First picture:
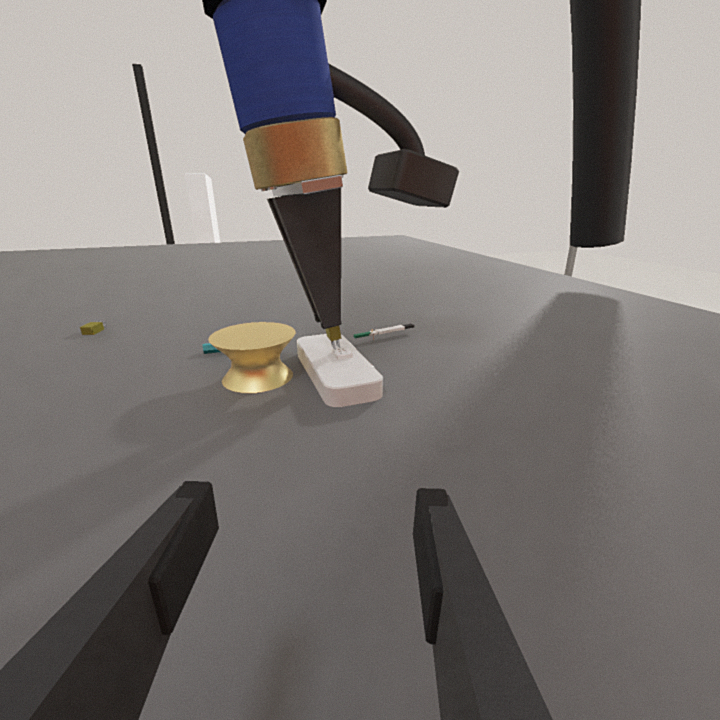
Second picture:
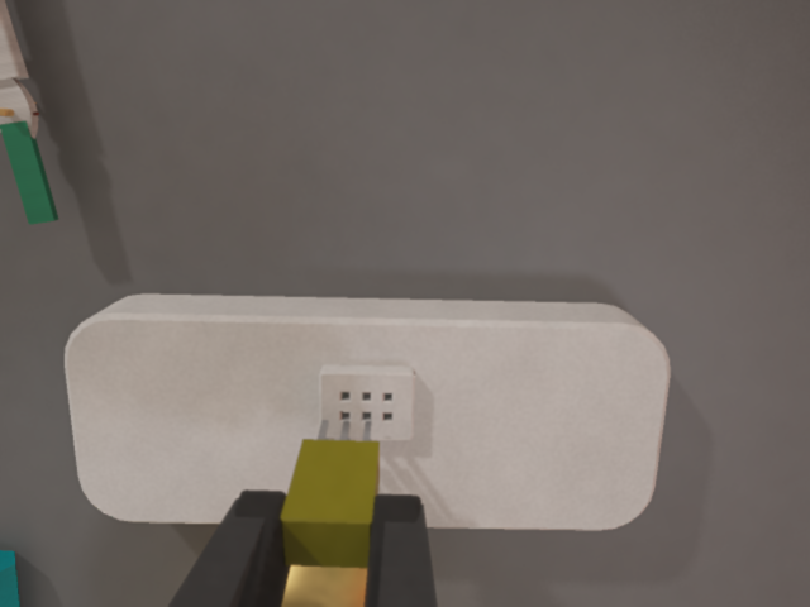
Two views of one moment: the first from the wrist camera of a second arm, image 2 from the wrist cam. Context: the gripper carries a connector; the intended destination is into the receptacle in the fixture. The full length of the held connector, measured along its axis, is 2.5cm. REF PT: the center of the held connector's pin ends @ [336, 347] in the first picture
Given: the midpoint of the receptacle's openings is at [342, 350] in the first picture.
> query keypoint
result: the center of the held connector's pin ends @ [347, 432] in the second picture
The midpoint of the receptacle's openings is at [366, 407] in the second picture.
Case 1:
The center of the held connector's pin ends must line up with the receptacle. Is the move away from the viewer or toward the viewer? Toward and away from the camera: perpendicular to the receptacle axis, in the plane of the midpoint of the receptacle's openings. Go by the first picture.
toward
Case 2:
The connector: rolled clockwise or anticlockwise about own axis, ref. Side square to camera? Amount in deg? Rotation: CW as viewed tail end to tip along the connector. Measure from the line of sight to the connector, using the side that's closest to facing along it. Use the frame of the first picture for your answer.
Unclear from this view: probably between 4.0° clockwise and 39.0° anticlockwise. I'd look again from closer, or from another side.
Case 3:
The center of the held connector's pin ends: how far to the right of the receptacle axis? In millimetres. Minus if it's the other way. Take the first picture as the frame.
-4.2
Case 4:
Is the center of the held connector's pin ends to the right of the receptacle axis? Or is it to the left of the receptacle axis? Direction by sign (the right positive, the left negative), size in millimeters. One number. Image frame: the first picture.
-4.2
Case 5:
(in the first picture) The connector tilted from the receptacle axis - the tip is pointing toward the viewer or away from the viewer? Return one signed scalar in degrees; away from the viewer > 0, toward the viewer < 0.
1.2
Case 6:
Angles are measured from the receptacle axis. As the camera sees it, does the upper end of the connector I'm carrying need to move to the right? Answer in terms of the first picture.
Yes
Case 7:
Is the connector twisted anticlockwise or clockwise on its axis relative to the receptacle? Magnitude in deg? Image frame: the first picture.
0.0°
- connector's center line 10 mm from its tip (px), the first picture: [333, 334]
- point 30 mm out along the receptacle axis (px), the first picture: [340, 310]
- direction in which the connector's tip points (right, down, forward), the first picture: [0.15, 0.89, 0.42]
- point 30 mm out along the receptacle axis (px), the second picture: [352, 510]
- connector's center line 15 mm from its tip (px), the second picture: [336, 493]
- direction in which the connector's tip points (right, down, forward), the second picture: [0.02, -0.40, 0.92]
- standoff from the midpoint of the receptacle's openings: 2.1 mm
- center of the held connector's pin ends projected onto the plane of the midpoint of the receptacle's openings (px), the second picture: [348, 426]
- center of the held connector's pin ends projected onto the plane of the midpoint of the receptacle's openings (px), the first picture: [336, 350]
